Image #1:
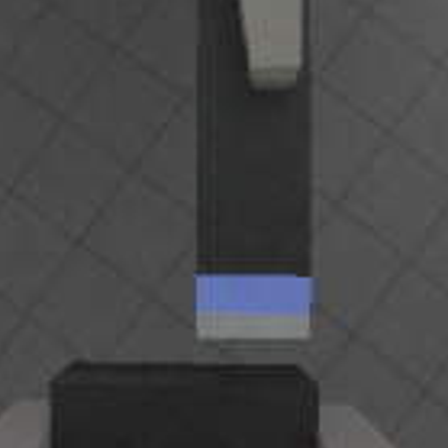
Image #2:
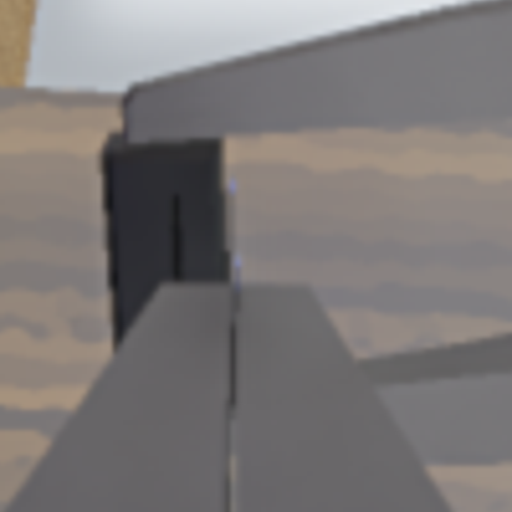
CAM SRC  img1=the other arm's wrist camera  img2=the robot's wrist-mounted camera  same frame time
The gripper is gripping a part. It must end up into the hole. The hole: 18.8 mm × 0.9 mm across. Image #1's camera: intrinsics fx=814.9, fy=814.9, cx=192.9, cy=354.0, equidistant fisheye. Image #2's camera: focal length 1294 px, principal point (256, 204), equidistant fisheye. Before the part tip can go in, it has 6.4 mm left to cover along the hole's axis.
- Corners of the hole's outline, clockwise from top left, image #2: (170, 197), (176, 197), (183, 315), (177, 315)
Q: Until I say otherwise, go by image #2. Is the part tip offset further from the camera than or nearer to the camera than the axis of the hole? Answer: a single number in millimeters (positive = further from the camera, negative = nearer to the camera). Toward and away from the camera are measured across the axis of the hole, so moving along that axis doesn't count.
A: -6.6
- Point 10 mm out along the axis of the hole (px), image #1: (219, 312)
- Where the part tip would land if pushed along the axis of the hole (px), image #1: (252, 377)
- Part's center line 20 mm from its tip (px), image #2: (235, 278)
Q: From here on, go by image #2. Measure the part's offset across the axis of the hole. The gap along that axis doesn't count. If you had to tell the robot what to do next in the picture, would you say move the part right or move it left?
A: I'd say move it left.
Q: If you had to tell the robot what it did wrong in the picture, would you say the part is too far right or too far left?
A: I'd say it's too far right.
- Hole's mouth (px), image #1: (218, 370)
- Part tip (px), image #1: (253, 338)
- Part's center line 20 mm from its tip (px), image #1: (254, 213)
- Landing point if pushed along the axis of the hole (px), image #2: (235, 222)
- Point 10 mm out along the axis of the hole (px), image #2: (173, 278)
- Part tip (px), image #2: (235, 234)
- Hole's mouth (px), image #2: (176, 257)
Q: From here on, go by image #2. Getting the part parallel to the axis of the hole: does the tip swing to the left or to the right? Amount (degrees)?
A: Right, 1°
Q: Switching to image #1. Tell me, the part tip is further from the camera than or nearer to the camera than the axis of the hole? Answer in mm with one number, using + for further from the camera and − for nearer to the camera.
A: -8.8
